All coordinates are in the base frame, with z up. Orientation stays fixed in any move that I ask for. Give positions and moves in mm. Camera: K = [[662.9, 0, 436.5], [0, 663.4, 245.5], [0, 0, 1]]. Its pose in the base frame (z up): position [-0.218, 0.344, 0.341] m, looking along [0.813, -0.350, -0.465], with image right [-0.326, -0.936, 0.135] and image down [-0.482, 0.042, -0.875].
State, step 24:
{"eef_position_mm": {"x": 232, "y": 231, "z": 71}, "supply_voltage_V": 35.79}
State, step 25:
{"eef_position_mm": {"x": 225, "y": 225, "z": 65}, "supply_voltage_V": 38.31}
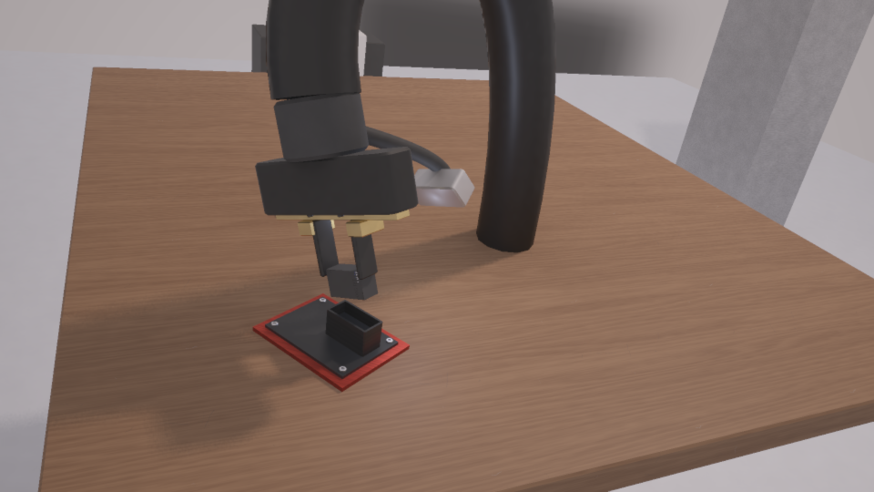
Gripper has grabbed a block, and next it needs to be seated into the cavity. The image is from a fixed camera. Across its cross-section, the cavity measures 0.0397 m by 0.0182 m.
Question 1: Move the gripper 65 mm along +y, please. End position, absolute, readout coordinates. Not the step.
{"x": 225, "y": 290, "z": 65}
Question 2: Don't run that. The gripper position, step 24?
{"x": 232, "y": 231, "z": 71}
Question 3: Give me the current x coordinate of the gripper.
225
